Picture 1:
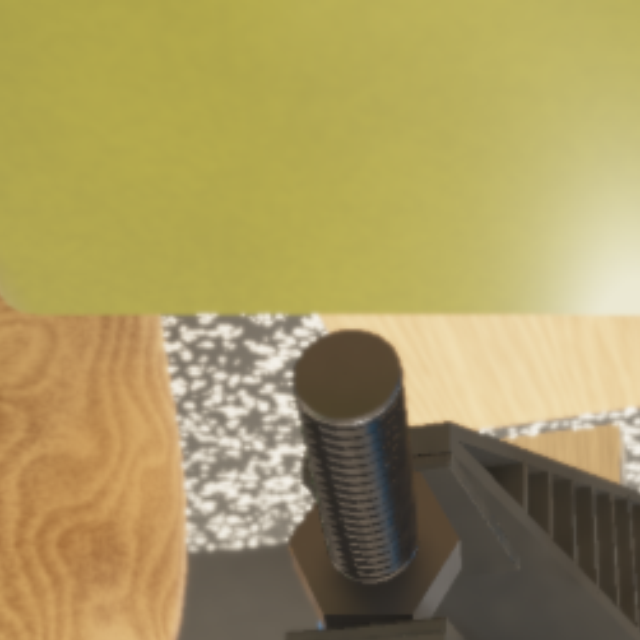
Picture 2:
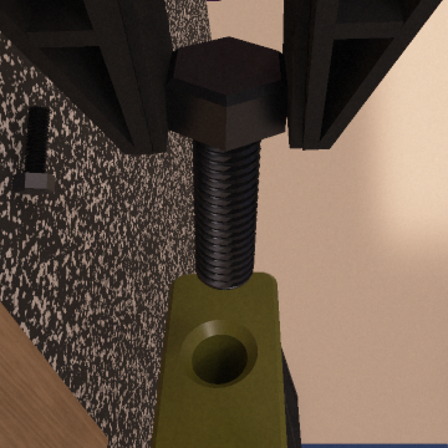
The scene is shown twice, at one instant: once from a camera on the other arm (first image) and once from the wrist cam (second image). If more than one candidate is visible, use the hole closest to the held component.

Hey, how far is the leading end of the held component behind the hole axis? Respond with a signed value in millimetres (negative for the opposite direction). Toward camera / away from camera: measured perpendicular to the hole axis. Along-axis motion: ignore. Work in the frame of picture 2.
-1.1
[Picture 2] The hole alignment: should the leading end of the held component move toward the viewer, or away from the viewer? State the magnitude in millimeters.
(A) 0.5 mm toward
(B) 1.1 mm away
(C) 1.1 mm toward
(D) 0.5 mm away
B
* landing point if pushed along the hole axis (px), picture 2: (231,355)
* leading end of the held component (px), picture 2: (224,268)
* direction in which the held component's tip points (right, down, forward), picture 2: [-0.04, 0.83, 0.56]
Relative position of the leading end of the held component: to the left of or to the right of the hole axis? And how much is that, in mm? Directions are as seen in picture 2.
2.3 mm right
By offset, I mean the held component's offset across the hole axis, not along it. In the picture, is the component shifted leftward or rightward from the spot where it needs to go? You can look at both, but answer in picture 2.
It's shifted rightward.
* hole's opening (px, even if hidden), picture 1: (308,182)
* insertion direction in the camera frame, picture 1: [0.00, -0.66, -0.75]
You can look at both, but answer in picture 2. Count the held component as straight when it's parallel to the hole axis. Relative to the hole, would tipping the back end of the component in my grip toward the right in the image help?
No
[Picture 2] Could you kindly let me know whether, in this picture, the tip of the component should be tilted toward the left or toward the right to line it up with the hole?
The tip should be tilted toward the right.
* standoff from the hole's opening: 23.8 mm
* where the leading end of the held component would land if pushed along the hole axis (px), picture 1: (316,208)
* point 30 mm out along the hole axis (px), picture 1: (346,383)
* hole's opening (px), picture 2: (218,352)
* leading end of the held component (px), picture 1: (346,372)
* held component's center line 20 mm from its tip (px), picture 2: (226,175)
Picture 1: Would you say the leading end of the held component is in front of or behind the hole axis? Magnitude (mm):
2.5 mm in front
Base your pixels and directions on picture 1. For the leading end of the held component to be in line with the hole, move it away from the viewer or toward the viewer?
away
